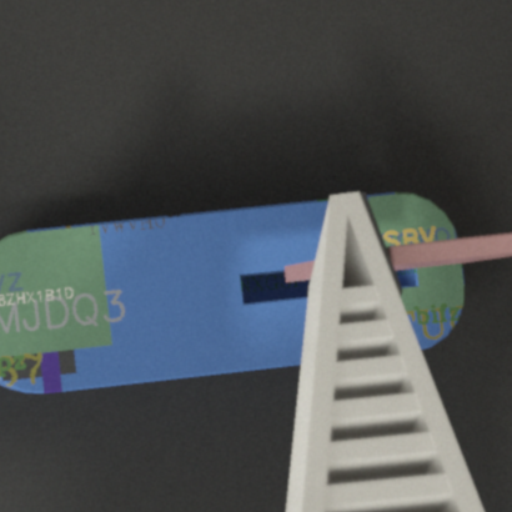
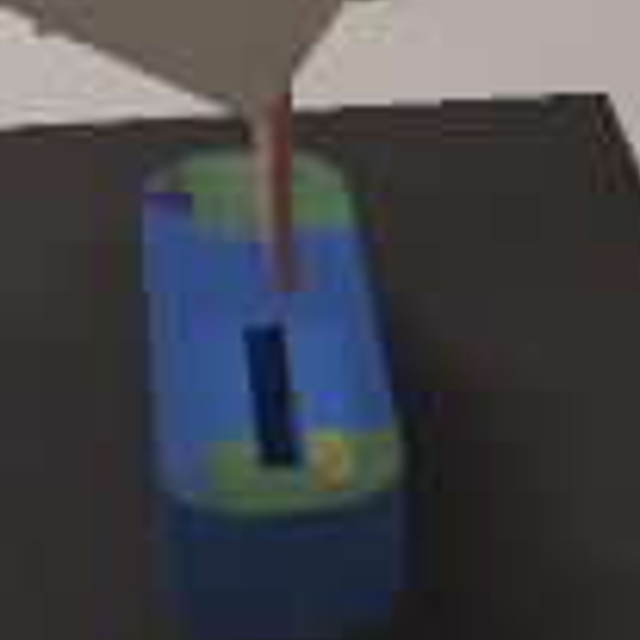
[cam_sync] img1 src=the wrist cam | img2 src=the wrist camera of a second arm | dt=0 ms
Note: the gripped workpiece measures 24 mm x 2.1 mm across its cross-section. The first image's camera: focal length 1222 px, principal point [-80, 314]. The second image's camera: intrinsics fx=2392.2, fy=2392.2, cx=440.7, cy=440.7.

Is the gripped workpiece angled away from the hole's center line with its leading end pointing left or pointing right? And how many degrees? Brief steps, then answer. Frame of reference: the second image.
Leading end at [277, 234]
10 mm back along its center line: [273, 142]
If it were straight, that would be at [273, 142]
The difference has a component of 0.0 px right
At about 10.53 px/mm, that's 0.0 / 10.53 = 0.0 mm
Its rear end leans asin(0.0 / 10) = 0° that way
Answer: 0°
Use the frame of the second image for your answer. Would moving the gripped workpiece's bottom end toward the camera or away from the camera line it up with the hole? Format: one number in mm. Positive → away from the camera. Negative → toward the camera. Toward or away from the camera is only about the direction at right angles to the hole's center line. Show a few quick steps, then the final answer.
The second image: leading end at [277, 234], hole at [274, 393]
The first image: leading end at [372, 264], hole at [329, 279]
Let g be the gap along the axis, d the offset away from the second image's camera, and s the offset to the right in the second image
s ≈ 1.0 mm
In the second image it looks 15.5 mm out along the axis: 0.84 g + 0.55 d = 15.5
In the first image it looks 5.7 mm out along the axis: 0.38 g - 0.92 d + 0.09 s = 5.7
Solving: g = 17.7 mm, d = 1.2 mm
Answer: -1.2
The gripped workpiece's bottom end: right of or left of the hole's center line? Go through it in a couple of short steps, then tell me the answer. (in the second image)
Leading end at [277, 234], hole at [274, 393]
Gap along the axis ≈ 17.7 mm
Pushed straight in, it lands at [283, 386]
Its miss has a component of 10.0 px right
Scale that way ≈ 9.87 px/mm
Offset = 10.0 / 9.87 = 1.0 mm
Answer: right
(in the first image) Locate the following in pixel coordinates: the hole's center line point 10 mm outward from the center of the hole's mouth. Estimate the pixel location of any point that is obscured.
[357, 275]
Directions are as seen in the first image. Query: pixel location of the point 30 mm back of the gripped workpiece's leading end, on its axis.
[490, 245]
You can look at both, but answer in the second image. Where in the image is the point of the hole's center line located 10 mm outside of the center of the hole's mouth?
[270, 309]
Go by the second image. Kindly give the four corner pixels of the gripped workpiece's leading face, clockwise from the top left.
[257, 177], [278, 176], [298, 296], [276, 298]
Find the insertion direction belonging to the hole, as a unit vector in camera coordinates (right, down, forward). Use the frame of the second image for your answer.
[0.00, 0.82, 0.57]
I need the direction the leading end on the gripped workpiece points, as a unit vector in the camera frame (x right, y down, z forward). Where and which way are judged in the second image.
[0.00, 0.82, 0.57]
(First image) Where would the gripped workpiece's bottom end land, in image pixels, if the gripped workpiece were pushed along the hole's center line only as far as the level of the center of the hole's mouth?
[320, 273]
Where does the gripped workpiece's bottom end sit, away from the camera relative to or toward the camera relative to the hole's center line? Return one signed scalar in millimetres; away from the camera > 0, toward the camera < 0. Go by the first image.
-1.1
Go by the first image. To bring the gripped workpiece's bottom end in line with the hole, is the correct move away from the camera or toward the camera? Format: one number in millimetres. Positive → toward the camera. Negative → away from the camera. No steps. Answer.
-1.1
